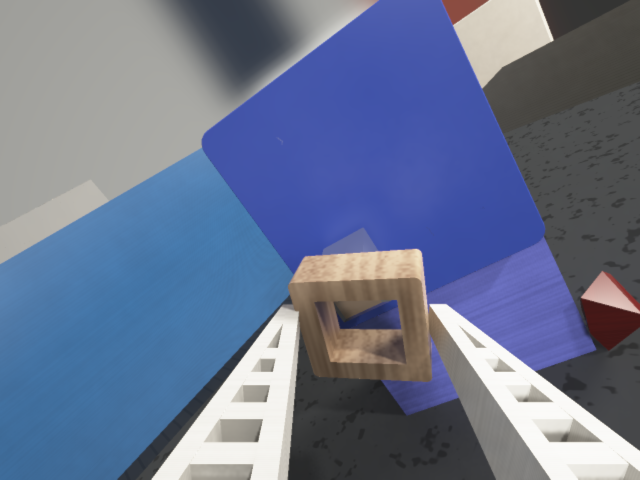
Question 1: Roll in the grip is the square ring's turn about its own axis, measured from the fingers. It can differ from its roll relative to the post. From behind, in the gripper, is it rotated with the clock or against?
against

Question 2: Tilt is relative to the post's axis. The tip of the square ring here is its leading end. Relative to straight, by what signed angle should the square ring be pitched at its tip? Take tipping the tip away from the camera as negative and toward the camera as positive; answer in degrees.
-5°

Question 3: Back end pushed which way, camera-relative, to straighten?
Toward the camera.

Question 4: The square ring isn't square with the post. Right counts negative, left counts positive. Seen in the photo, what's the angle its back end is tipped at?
8°

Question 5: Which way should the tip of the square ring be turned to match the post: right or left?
Left

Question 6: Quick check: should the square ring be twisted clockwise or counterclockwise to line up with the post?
counterclockwise

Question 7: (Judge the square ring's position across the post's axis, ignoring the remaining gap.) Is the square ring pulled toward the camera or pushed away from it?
pulled

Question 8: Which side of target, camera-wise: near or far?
Near.

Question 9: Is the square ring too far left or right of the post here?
right

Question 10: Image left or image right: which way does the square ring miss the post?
Image right
